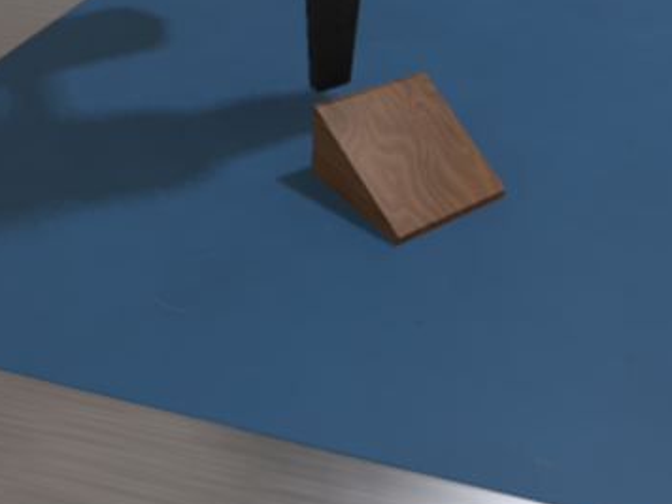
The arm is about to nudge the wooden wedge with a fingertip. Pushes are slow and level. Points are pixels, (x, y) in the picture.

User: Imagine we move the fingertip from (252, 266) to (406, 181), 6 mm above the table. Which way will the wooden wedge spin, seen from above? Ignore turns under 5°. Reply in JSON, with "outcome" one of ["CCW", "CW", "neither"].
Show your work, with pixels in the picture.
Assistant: In the picture, it goes mostly right.
The center of mass is at (397, 153). Projected to the push's height, it's at (397, 158).
The push's line passes below the center of mass.
Pushing right, below the center of mass, turns it counterclockwise.
Answer: {"outcome": "CCW"}
